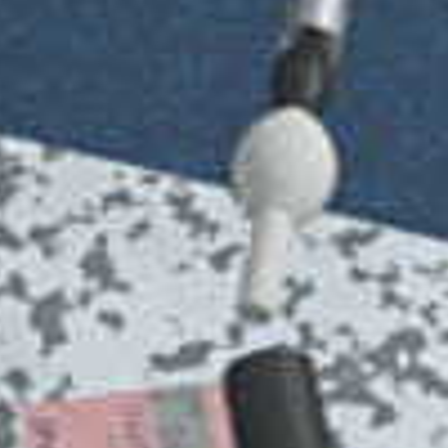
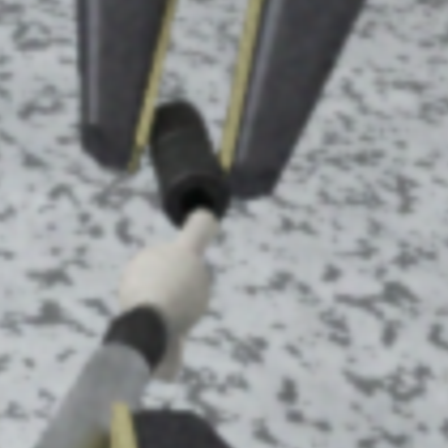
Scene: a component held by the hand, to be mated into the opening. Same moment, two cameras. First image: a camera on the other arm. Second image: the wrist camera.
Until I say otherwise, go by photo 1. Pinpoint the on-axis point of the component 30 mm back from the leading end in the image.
[304, 70]
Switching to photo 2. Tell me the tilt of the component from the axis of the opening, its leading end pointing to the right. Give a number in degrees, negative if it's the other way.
20
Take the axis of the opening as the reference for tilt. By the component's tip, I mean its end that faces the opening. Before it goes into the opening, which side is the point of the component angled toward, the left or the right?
It's angled toward the right.
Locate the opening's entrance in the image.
[196, 203]
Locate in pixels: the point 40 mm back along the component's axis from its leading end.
[97, 407]
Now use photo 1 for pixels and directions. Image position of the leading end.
[254, 314]
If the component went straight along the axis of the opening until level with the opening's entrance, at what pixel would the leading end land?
[265, 369]
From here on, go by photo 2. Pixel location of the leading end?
[203, 224]
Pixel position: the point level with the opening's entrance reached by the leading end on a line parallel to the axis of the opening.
[197, 204]
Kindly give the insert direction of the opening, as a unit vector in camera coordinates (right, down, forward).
[0.01, -0.46, 0.89]
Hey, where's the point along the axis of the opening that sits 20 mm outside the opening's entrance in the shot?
[220, 283]
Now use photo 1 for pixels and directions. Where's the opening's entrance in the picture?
[266, 368]
